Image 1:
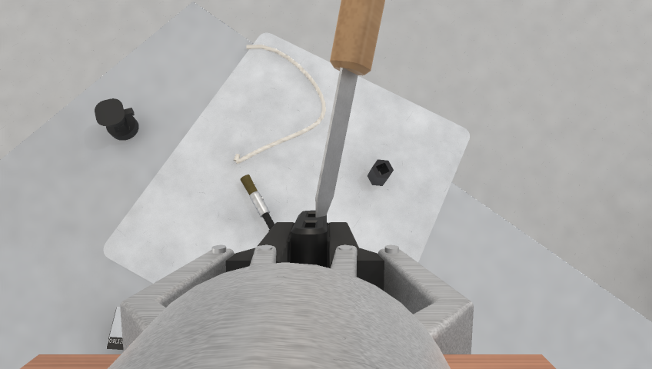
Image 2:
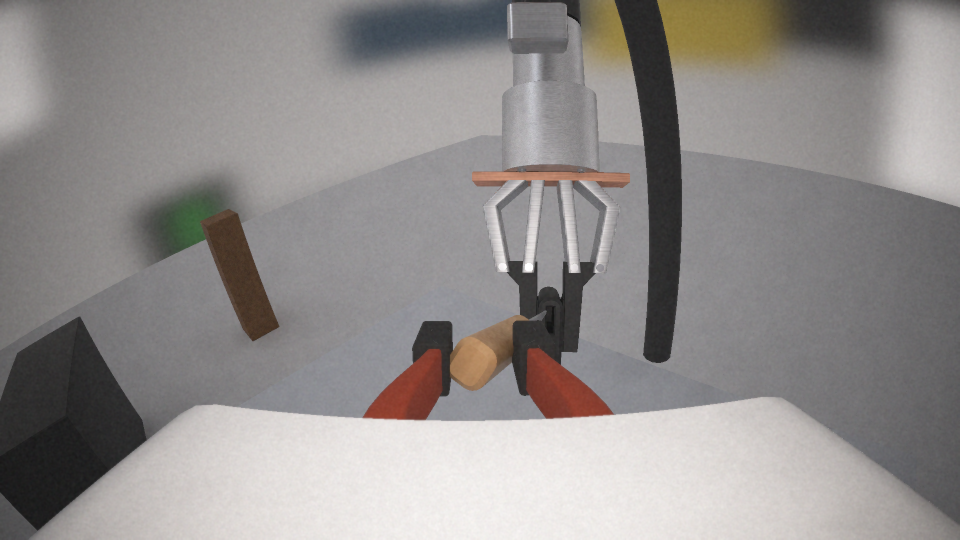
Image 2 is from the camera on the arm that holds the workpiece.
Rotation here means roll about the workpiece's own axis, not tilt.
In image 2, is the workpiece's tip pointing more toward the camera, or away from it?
Away

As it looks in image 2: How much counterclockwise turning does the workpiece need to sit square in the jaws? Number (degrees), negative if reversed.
33
